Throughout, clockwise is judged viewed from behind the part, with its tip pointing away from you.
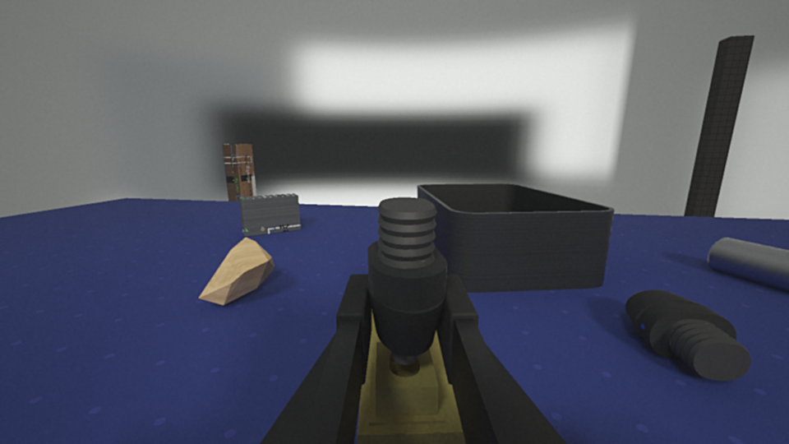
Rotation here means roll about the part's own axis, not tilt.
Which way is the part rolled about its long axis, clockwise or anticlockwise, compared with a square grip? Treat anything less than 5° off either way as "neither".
anticlockwise

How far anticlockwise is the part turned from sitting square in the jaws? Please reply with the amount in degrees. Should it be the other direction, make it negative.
12
